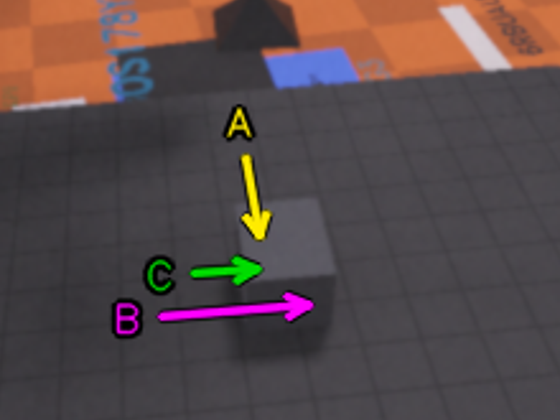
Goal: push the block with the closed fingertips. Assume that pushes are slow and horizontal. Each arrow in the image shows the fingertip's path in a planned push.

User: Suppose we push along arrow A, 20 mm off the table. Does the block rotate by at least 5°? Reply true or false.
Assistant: true
